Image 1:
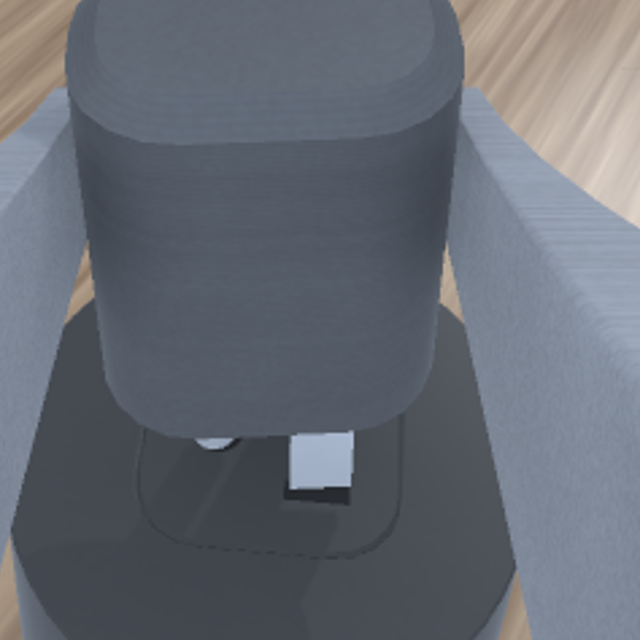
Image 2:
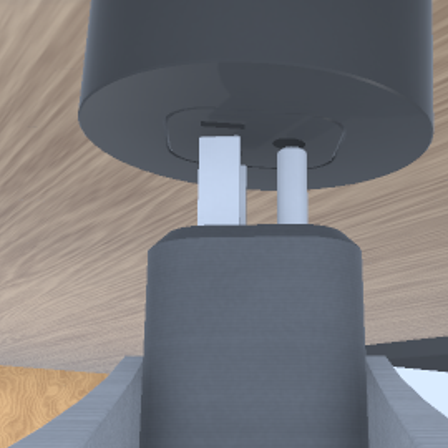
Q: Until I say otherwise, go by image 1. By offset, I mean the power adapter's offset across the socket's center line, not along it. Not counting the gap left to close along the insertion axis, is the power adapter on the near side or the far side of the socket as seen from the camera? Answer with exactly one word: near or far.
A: near
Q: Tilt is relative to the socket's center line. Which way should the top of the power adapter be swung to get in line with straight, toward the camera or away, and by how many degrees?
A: Away from the camera, 2°
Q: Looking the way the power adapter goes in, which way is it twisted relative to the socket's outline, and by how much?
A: Counterclockwise, 7°
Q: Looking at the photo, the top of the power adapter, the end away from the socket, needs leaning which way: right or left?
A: right
